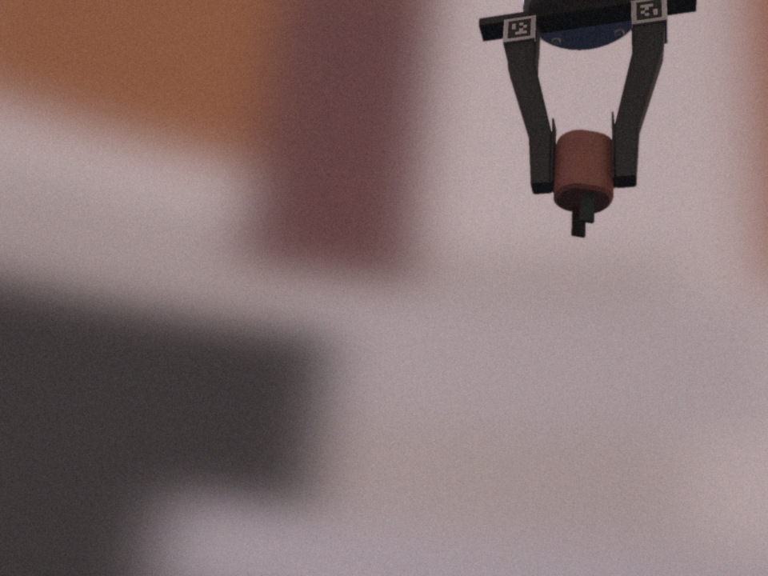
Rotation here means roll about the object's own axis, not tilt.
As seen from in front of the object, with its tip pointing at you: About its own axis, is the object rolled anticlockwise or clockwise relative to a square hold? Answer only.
Clockwise
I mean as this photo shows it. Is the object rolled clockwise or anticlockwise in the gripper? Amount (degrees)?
Clockwise, 23°
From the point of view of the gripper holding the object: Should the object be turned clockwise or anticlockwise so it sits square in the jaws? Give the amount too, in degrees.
Clockwise, 23°
